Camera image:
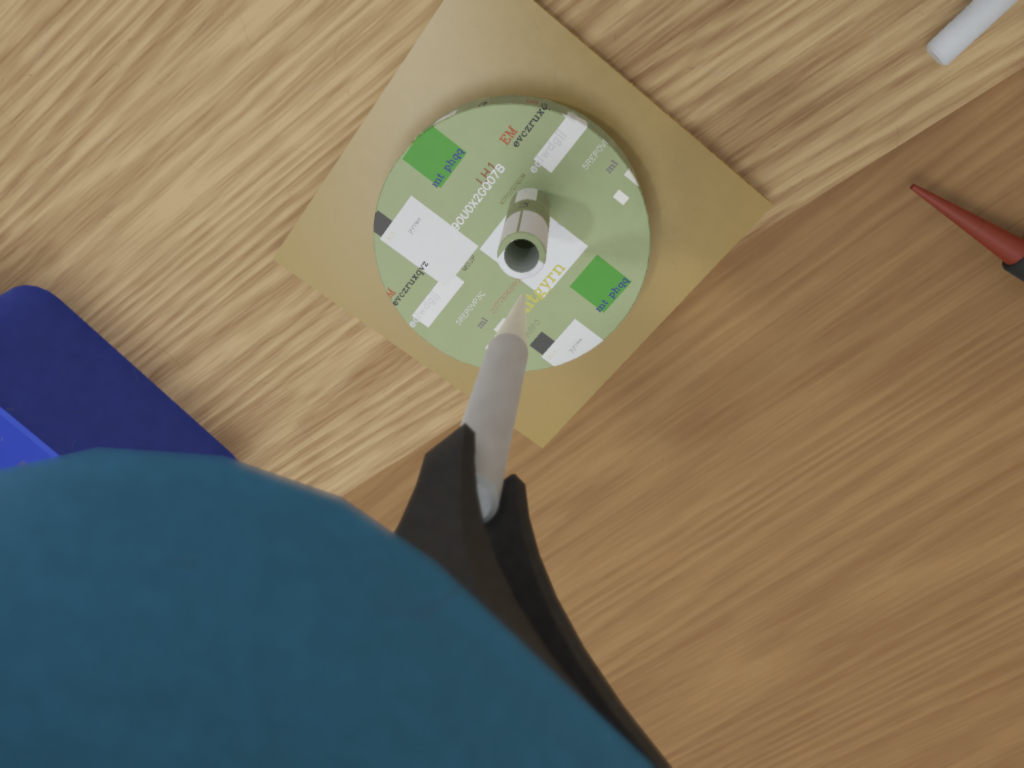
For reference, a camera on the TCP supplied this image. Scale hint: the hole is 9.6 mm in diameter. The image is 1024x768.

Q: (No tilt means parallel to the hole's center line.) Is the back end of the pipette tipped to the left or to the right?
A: left
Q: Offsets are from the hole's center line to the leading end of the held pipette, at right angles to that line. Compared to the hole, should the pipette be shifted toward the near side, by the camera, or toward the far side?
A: Toward the near side, 8.3 mm.
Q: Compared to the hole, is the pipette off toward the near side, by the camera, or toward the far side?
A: Toward the far side, 8.3 mm.
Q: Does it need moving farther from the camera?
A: No.
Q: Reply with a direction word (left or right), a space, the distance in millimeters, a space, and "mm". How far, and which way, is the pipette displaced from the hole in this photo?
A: right 2.1 mm
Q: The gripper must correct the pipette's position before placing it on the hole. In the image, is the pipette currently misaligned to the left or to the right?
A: To the right
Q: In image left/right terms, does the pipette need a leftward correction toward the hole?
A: Yes
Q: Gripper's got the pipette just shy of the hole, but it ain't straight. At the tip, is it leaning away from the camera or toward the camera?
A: Away
